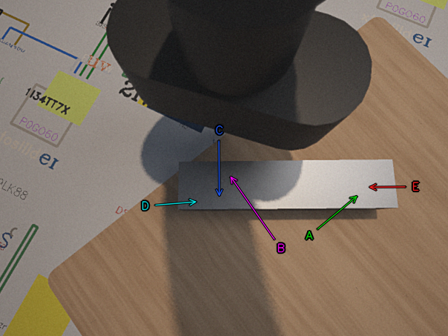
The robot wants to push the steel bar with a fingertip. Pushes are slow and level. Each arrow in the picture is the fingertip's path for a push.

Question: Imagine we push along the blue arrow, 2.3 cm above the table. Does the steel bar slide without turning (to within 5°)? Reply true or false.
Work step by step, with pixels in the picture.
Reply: The push goes from [218, 140] to [219, 195].
In the picture, it goes mostly down.
The center of mass is at [282, 186].
The push's line passes left of the center of mass.
Pushing down, left of the center of mass, turns it counterclockwise.
Answer: false
